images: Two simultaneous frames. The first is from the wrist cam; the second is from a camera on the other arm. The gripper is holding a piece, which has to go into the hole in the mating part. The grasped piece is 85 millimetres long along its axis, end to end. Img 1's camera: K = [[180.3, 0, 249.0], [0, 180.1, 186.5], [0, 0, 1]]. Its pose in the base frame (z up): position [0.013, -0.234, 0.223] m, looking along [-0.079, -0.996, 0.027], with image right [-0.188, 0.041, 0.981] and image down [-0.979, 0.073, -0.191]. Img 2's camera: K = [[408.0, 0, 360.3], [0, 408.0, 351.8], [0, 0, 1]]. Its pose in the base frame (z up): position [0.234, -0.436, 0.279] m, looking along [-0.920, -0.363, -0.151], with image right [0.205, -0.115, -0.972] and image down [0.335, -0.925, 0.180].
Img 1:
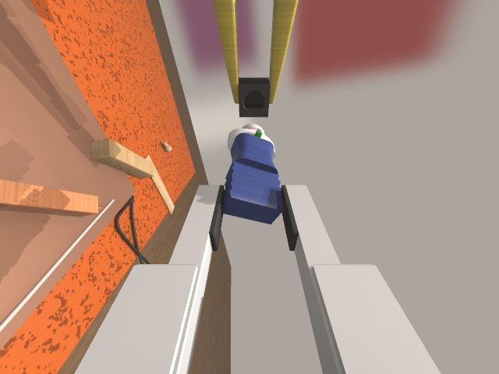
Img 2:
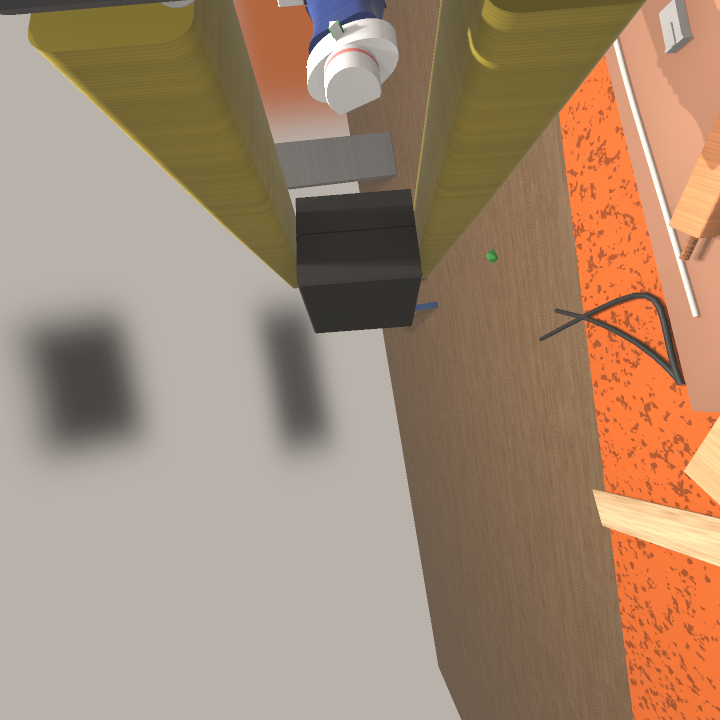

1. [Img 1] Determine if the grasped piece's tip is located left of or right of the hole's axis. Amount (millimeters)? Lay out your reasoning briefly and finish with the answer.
Leading end at x=251, y=135, hole at x=253, y=102
Gap along the axis ≈ 68.4 mm
Pushed straight in, it lands at x=251, y=104
Its miss has a component of 2.9 px left
Scale that way ≈ 0.86 px/mm
Offset = 2.9 / 0.86 = 3.4 mm
Final answer: left, 3.4 mm

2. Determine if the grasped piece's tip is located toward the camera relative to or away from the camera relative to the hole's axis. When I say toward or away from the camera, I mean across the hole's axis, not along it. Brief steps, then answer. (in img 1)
Img 1: leading end at x=251, y=135, hole at x=253, y=102
Img 2: leading end at x=353, y=93, hole at x=355, y=229
Let g be the gap along the axis, d the offset away from img 1's camera, and s the offset to the right in img 1
s ≈ -3.4 mm
In img 1 it looks 26.6 mm out along the axis: 0.35 g + 0.94 d + 0.02 s = 26.6
In img 2 it looks 53.0 mm out along the axis: 0.8 g - 0.6 d + 0.03 s = 53.0
Solving: g = 68.5 mm, d = 2.9 mm
Final answer: away

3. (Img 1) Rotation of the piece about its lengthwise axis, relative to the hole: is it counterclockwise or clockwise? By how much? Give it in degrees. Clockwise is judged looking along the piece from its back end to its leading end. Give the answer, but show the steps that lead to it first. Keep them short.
Across its leading end, its midline runs from x=240, y=131 to x=262, y=139
Matched to the hole, that would run from x=239, y=135 to x=263, y=135
So it's rolled about 22° clockwise
Final answer: clockwise, 22°
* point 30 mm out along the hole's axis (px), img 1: x=254, y=113
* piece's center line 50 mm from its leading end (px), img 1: x=252, y=171
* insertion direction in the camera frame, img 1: [0.00, -0.72, 0.70]
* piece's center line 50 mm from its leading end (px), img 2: x=346, y=14
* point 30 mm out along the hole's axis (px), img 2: x=350, y=162
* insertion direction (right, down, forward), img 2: [0.07, 0.94, -0.35]
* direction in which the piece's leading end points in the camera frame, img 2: [0.07, 0.94, -0.35]
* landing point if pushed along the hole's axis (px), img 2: x=365, y=233
